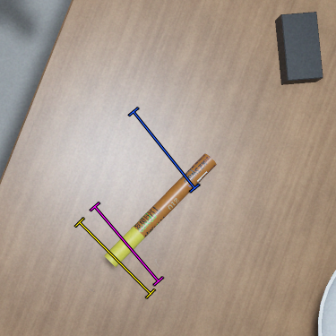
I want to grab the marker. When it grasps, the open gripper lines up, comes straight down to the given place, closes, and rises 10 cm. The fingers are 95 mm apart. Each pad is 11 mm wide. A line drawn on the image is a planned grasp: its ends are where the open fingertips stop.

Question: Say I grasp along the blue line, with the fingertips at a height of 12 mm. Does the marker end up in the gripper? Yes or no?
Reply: No
